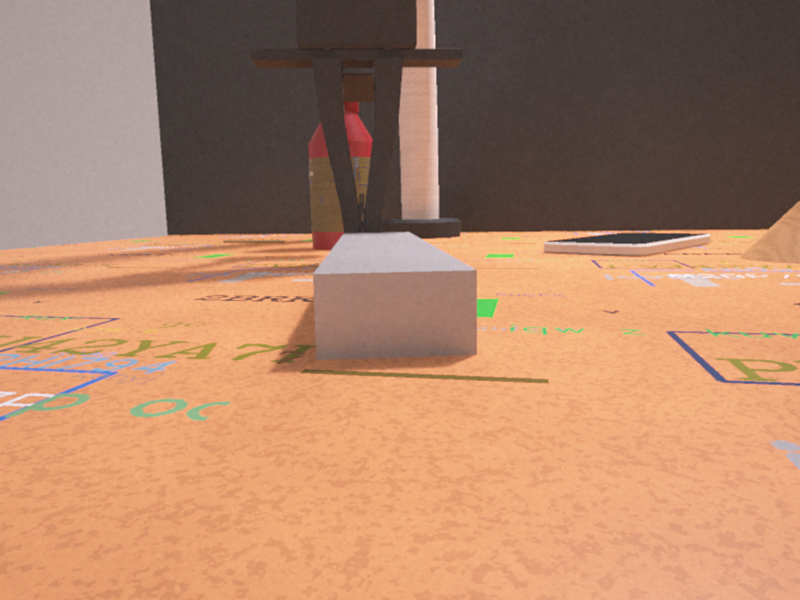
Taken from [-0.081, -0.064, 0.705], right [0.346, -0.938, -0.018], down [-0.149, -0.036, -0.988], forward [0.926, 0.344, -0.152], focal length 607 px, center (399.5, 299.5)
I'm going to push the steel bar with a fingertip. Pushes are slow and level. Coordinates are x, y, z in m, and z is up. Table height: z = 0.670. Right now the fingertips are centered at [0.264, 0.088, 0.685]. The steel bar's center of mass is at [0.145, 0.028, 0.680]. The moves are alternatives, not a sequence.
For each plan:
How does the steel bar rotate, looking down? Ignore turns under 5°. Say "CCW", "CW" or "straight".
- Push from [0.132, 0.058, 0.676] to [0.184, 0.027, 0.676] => CW
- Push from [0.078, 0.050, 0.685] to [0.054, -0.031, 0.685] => CCW
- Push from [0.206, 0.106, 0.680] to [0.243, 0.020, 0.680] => CW
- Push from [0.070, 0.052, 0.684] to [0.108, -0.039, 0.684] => CCW
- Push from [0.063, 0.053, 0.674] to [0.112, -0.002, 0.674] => CCW
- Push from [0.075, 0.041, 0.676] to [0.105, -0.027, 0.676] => CCW
